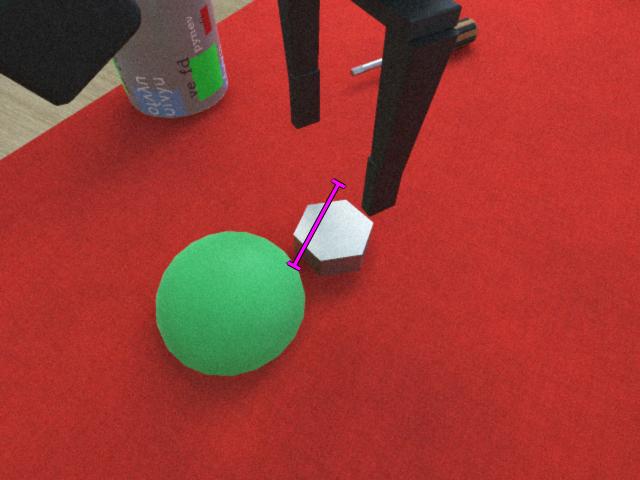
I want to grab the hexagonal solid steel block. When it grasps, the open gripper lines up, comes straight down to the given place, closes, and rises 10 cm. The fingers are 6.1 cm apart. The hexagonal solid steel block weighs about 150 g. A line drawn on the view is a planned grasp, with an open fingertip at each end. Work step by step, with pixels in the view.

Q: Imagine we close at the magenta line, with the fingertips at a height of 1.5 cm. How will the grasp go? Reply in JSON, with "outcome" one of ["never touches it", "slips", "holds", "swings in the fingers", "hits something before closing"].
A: Open fingertips: (294, 265) and (338, 183)
Way in: a finger hits the dome at (274, 258).
Answer: {"outcome": "hits something before closing"}
